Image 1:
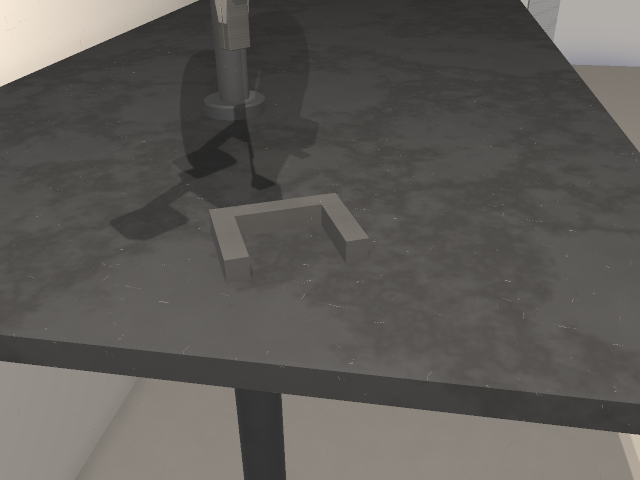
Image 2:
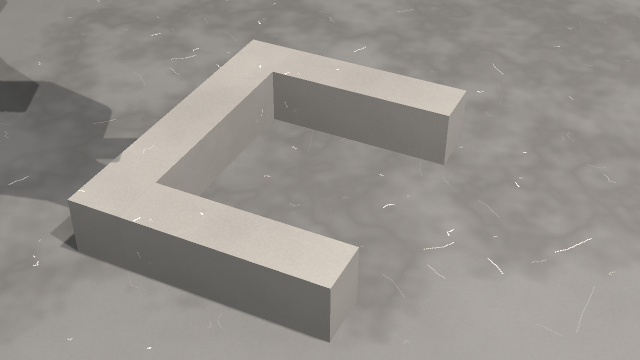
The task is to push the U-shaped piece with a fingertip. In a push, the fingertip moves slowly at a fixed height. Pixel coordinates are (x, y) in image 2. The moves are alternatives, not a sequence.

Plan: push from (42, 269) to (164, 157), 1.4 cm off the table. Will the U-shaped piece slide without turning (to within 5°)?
No

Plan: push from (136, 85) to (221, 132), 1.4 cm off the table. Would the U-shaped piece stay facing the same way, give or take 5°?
Yes.

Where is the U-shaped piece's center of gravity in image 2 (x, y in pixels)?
(257, 158)
